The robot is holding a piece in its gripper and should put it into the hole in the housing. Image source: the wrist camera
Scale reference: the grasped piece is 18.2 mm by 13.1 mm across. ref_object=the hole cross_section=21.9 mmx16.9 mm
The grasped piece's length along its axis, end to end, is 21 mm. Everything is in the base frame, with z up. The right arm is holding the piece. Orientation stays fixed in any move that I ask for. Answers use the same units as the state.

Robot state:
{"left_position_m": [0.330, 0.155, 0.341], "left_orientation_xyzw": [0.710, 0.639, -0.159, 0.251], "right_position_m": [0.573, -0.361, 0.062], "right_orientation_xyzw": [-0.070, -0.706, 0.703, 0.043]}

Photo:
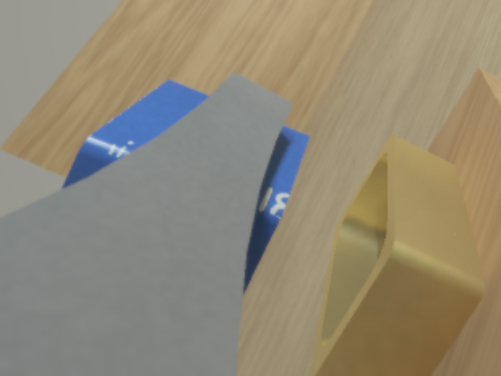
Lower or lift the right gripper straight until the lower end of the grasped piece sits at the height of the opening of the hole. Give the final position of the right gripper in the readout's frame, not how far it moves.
[0.573, -0.361, 0.050]
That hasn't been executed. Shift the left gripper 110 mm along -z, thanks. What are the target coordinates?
[0.330, 0.155, 0.231]
